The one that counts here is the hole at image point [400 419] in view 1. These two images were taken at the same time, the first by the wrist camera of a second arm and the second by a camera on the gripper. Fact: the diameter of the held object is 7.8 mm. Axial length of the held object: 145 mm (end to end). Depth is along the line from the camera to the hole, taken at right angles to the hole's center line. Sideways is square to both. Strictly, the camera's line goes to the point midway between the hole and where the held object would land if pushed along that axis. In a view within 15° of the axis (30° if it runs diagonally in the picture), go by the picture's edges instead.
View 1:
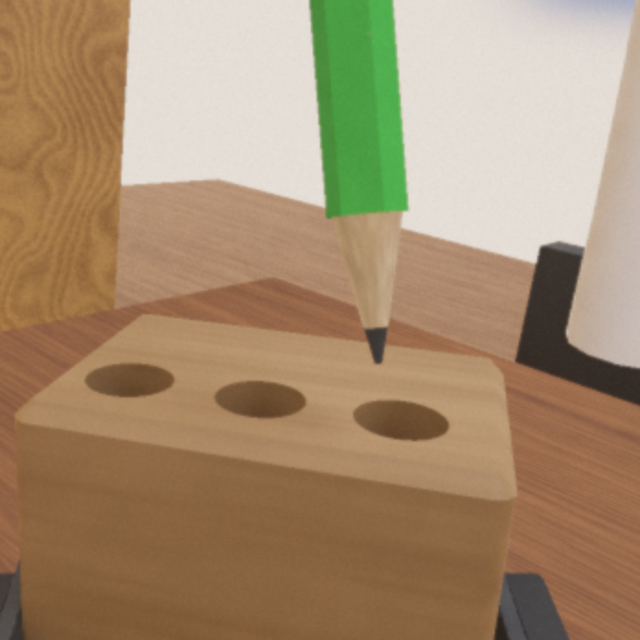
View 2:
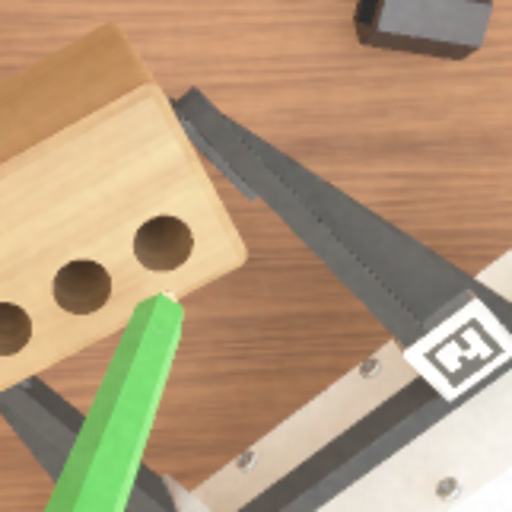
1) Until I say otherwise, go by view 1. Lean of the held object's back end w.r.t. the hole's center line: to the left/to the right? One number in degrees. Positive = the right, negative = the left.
-10
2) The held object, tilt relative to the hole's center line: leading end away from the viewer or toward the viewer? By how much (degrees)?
12 degrees toward
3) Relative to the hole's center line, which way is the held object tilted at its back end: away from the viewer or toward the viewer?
Away
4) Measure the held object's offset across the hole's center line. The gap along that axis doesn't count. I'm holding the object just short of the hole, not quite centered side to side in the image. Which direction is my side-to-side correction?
Rightward.
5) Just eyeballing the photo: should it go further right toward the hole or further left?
It should go further right.
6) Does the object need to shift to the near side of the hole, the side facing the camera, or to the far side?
far
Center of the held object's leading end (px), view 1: (378, 363)
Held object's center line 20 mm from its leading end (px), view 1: (362, 150)
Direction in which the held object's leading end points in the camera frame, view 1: [0.08, 0.99, 0.06]
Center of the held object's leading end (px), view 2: (169, 291)
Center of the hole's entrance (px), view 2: (163, 243)
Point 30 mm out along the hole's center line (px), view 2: (194, 313)
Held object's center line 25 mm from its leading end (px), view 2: (150, 340)
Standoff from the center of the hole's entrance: 7 mm
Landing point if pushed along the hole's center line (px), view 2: (162, 274)
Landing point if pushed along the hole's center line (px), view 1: (371, 434)
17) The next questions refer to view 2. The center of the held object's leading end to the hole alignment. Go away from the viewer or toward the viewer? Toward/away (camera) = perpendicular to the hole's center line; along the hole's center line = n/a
Toward
